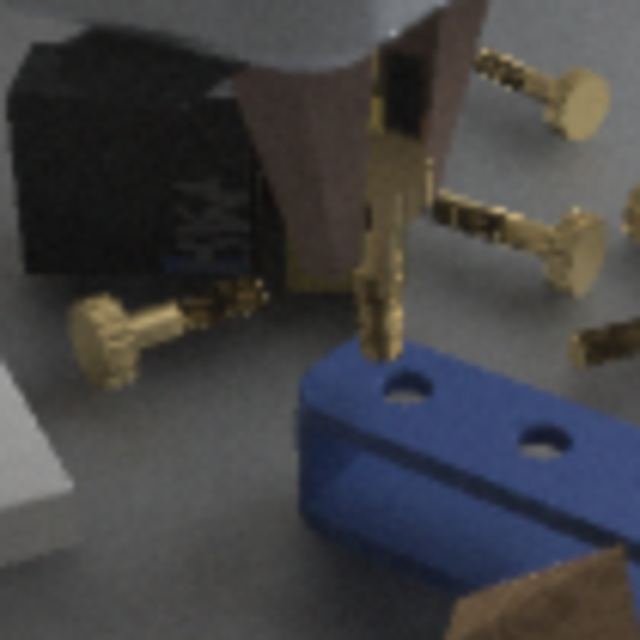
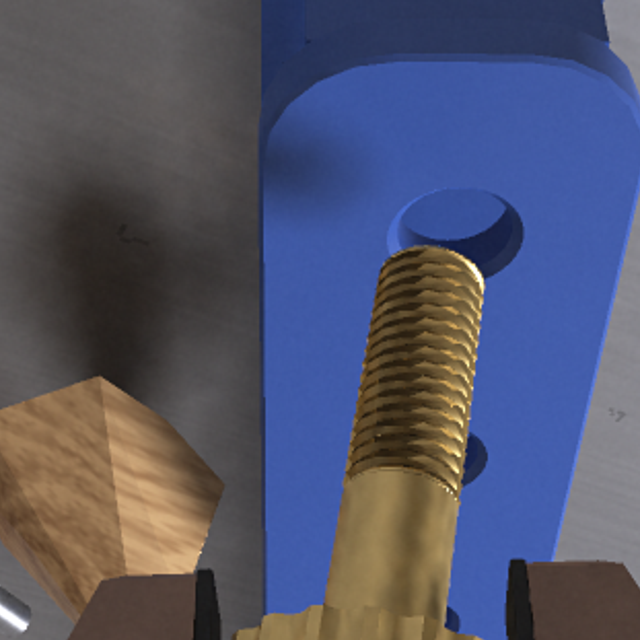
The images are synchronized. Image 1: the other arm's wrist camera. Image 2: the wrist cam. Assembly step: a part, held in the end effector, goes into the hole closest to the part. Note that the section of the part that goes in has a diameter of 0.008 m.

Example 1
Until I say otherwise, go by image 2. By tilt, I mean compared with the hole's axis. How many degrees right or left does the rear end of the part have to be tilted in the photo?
9° right.

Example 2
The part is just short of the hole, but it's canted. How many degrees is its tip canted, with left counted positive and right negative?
-9°

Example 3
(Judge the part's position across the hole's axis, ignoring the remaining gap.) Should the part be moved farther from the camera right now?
Yes

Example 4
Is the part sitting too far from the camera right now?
No

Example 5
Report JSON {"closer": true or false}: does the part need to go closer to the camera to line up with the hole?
{"closer": false}

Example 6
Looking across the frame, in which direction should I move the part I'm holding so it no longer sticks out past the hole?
To the right.
